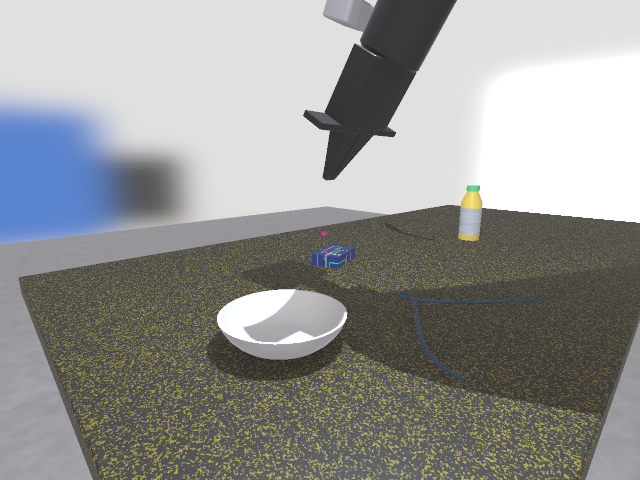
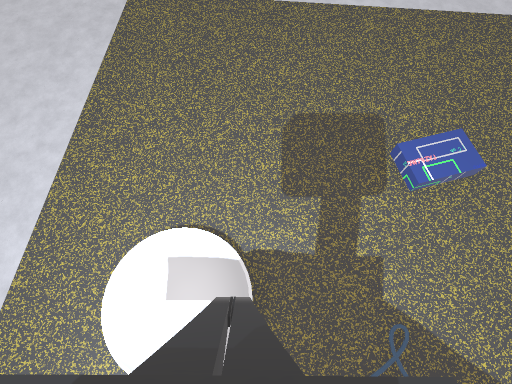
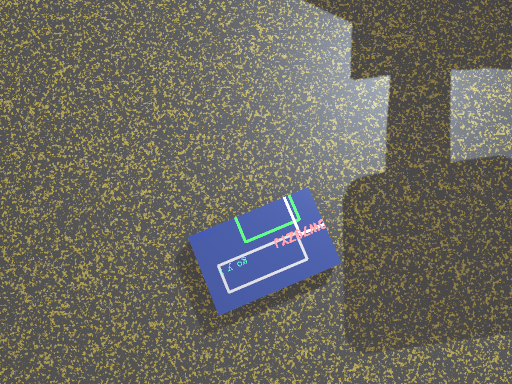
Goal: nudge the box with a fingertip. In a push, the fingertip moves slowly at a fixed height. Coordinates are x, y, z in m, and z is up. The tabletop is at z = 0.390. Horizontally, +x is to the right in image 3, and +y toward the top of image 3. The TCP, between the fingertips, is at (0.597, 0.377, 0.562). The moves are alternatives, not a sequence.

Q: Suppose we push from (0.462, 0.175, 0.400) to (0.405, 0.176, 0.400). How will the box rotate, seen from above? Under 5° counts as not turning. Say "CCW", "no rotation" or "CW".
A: no rotation

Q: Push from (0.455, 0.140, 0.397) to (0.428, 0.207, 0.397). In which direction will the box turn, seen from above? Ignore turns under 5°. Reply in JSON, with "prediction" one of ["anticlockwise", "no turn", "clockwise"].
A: {"prediction": "anticlockwise"}

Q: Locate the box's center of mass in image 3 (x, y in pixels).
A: (264, 250)

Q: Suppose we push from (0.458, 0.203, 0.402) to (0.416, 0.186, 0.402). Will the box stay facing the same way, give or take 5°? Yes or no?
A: Yes

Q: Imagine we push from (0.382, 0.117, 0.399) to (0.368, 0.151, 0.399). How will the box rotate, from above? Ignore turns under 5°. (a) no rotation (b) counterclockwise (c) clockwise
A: c

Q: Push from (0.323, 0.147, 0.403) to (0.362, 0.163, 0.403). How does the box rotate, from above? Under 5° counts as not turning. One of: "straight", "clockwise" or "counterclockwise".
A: straight
